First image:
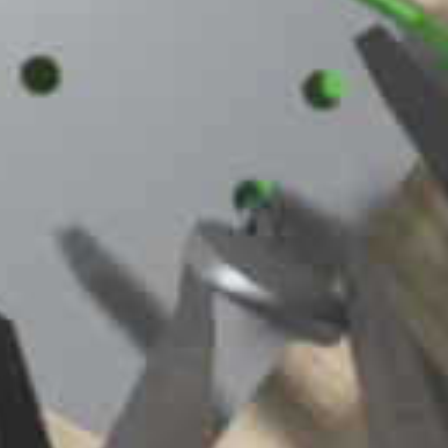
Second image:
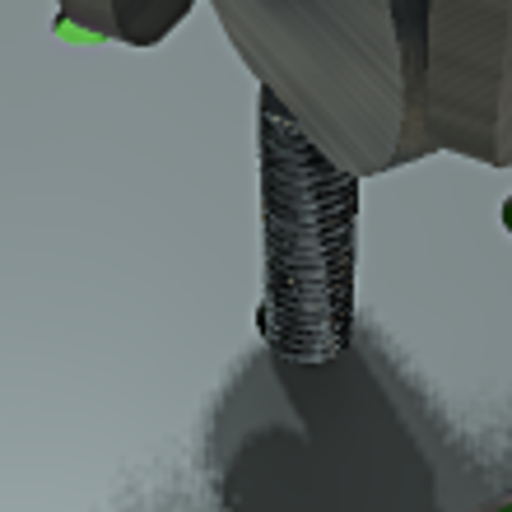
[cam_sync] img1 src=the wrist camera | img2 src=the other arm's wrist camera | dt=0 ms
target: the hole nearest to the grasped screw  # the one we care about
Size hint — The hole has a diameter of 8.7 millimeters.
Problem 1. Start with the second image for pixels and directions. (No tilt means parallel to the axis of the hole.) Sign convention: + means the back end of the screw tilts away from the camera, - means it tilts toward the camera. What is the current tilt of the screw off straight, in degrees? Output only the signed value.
+2.0
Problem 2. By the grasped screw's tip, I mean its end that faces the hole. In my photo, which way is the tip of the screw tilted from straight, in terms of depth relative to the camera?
Toward the camera
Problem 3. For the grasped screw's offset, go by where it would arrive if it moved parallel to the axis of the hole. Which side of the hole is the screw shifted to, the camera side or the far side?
The camera side, 3.4 mm.
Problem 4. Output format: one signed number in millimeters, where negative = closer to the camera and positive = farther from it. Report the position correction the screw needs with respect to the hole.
3.4
